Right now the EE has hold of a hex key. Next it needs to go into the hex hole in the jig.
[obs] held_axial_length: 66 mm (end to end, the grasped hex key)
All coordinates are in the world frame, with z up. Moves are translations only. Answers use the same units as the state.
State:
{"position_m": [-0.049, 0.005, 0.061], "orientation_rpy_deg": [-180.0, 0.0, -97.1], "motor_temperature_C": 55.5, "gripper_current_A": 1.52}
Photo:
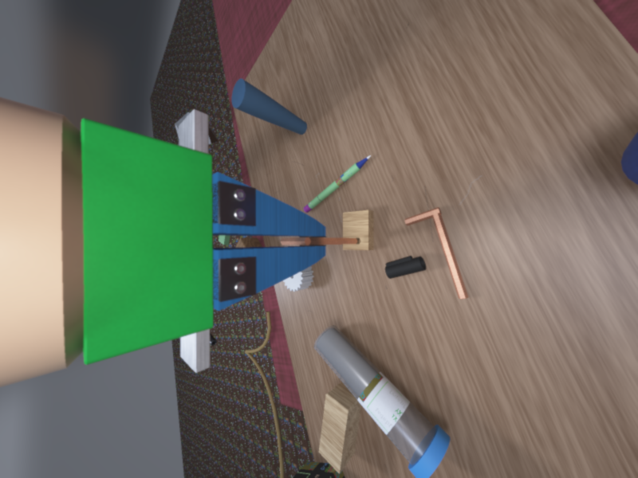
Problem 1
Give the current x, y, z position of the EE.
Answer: [-0.049, 0.005, 0.061]
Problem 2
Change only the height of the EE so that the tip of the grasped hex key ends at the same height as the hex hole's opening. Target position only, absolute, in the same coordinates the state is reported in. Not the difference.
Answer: [-0.049, 0.005, 0.056]
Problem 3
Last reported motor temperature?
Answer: 55.5 C
